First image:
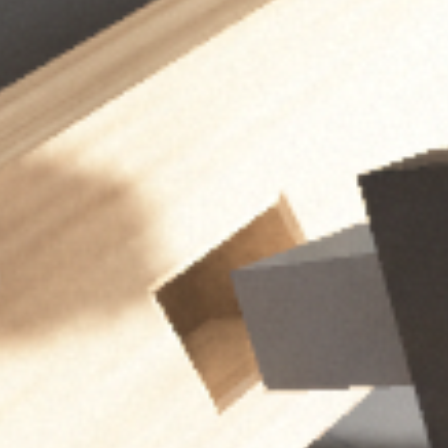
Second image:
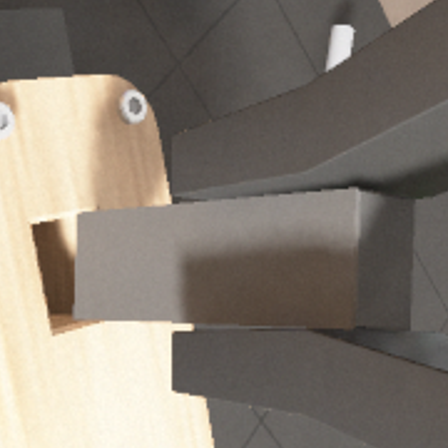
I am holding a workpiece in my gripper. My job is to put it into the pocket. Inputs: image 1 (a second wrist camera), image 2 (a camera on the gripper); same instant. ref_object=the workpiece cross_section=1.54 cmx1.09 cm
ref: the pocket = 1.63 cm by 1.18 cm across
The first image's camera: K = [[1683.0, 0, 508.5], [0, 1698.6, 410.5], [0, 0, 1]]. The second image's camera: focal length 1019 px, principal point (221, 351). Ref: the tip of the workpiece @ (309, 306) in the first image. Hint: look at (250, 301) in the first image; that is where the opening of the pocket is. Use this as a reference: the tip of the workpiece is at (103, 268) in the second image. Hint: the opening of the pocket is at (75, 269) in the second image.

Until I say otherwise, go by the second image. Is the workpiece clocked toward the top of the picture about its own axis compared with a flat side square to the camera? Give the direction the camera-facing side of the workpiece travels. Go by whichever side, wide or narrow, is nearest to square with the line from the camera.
yes
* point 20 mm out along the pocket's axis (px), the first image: (390, 289)
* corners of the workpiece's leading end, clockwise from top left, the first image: (226, 272), (353, 223), (385, 337), (263, 393)
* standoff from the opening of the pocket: 8.3 mm
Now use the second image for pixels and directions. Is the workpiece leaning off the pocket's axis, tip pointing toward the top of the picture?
yes
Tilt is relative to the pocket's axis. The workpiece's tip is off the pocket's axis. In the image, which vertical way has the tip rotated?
Up
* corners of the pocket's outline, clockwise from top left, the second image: (33, 223), (95, 211), (114, 313), (55, 329)
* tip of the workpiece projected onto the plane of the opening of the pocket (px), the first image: (255, 310)
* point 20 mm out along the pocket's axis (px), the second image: (160, 262)
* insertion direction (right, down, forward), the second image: [-0.70, -0.01, 0.72]
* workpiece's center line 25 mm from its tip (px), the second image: (221, 265)
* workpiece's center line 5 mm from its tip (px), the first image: (346, 302)
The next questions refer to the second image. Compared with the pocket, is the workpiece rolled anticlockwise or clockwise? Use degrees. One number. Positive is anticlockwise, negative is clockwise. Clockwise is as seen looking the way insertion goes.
-14
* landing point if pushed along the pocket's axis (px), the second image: (70, 270)
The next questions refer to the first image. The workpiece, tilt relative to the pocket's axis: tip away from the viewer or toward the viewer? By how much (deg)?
2 degrees toward
